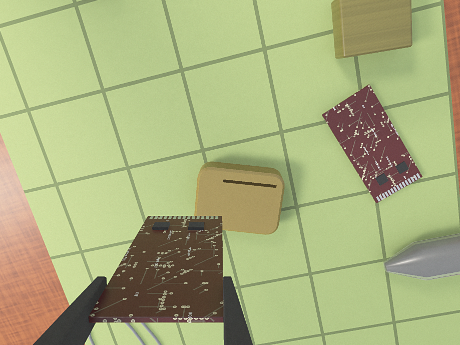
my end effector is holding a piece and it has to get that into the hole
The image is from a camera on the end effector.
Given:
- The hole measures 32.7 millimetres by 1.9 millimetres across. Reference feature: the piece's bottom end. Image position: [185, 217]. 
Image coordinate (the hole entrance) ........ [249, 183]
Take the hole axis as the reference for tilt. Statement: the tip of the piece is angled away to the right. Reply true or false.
false
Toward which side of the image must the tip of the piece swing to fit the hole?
Right
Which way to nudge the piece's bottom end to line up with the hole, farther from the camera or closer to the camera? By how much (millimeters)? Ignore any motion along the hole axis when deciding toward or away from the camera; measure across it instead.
farther, 0.8 mm
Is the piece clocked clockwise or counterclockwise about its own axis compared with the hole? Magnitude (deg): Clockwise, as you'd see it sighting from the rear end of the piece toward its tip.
counterclockwise, 6 degrees
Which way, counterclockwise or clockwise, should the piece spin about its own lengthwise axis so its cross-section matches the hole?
clockwise
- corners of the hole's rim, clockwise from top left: [223, 179], [276, 185], [276, 188], [223, 182]
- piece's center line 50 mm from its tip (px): [167, 277]
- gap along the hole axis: 62.4 mm
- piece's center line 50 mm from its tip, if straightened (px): [160, 284]
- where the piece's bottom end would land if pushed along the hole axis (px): [199, 176]
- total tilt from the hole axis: 4 degrees
